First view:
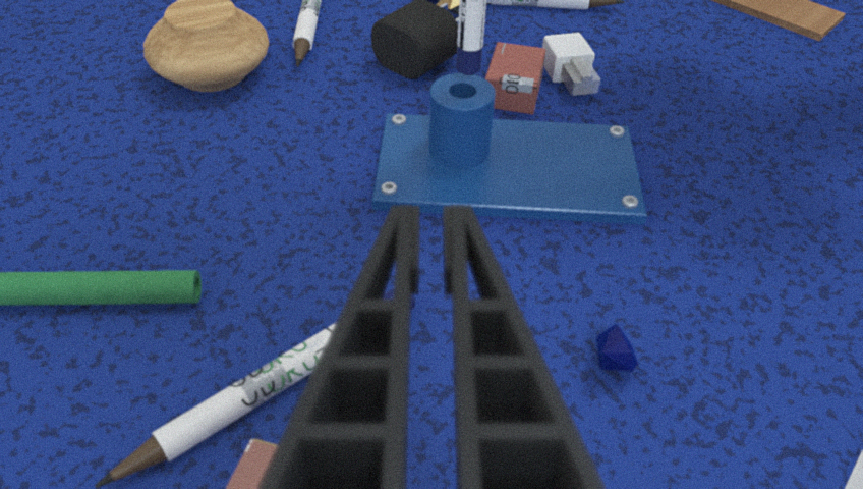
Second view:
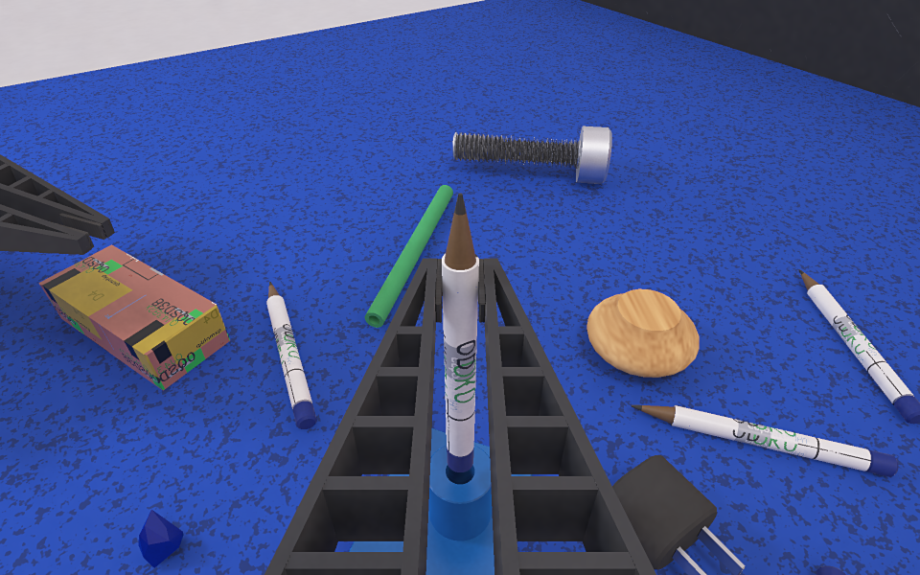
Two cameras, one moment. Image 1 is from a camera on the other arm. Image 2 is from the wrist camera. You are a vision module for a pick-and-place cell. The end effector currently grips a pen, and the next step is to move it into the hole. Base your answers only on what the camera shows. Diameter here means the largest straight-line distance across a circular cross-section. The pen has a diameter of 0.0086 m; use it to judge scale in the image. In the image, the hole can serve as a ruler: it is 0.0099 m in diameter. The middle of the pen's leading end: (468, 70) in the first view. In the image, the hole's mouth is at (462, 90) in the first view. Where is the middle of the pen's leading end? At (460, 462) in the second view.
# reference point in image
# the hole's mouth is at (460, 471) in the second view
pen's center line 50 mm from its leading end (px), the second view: (460, 358)
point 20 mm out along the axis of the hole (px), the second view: (460, 436)
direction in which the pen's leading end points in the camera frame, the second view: [0.00, 0.76, 0.65]
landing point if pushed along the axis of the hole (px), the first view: (467, 89)
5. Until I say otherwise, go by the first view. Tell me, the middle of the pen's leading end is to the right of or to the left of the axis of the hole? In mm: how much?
right, 2 mm
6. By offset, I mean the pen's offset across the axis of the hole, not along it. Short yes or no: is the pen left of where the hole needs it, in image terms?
No
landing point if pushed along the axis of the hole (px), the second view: (460, 475)
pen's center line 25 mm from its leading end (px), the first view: (472, 3)
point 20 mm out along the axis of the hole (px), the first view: (465, 39)
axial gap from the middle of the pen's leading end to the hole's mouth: 8 mm
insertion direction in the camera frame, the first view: [-0.02, 0.71, 0.70]
